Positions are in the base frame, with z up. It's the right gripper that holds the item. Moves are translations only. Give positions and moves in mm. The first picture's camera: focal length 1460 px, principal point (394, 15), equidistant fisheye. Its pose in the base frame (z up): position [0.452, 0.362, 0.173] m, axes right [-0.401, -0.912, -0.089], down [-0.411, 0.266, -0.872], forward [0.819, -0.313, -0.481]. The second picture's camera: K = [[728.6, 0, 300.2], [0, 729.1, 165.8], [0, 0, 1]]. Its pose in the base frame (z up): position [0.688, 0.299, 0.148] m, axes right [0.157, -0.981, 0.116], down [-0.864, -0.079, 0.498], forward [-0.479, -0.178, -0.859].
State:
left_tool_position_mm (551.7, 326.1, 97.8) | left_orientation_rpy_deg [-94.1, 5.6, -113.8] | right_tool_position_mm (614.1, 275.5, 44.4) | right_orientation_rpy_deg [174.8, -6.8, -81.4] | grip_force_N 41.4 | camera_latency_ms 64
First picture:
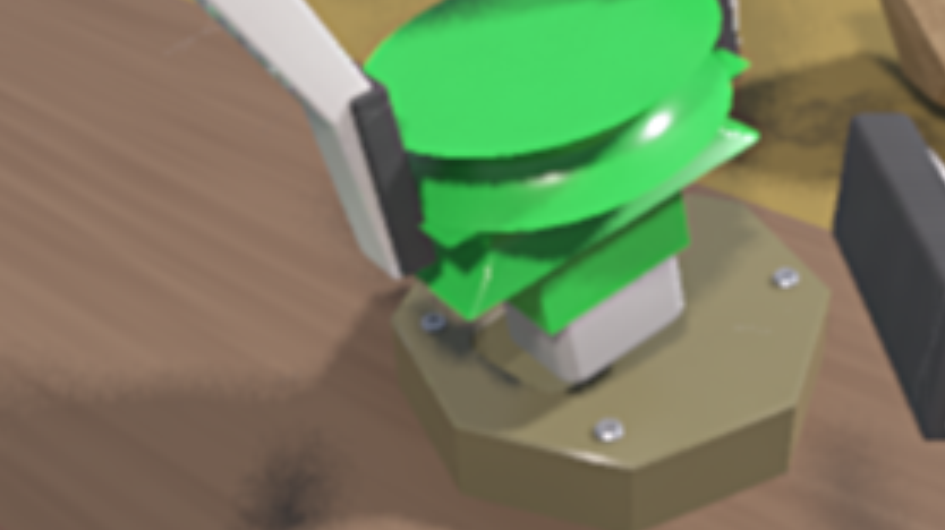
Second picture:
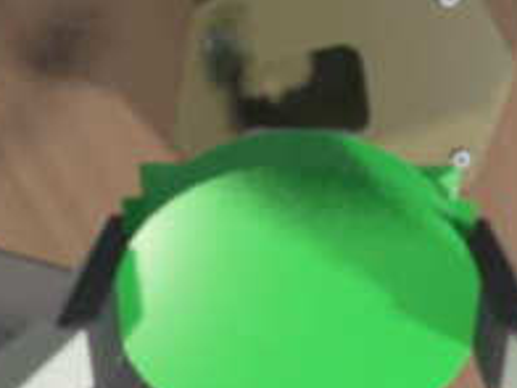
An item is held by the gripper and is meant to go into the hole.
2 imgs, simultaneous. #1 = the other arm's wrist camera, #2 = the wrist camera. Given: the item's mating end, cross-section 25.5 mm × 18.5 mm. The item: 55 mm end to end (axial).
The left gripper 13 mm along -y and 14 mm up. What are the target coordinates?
(551.7, 313.1, 111.8)
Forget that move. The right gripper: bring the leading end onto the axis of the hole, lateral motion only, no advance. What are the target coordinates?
(625.8, 275.8, 44.4)
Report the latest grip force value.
41.4 N
